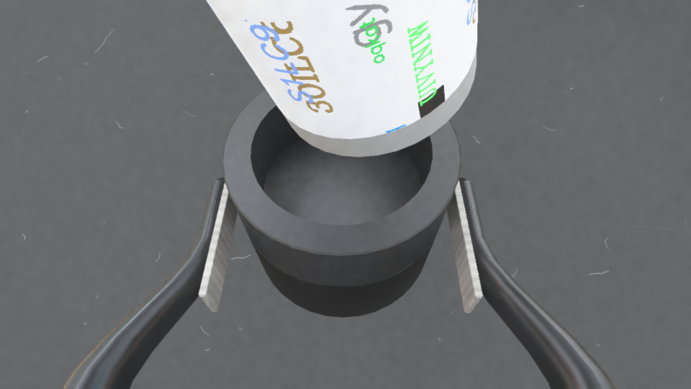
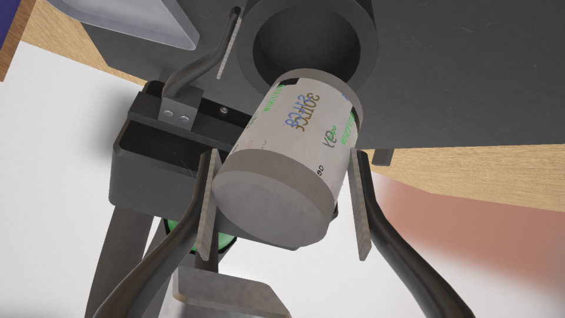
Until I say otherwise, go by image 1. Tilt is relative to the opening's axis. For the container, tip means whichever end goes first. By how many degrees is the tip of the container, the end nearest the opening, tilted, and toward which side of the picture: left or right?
15° to the right
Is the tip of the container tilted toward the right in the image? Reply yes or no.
yes
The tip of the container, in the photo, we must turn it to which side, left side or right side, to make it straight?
left
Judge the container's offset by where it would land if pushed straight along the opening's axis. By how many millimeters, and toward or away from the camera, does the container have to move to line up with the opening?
2.6 mm away from the camera.
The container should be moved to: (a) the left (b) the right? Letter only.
a
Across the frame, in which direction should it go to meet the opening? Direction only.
left
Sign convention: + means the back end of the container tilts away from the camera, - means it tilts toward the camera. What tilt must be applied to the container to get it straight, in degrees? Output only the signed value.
+6
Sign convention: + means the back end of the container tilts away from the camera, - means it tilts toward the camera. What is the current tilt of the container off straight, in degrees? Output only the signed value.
-6
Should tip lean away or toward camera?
toward
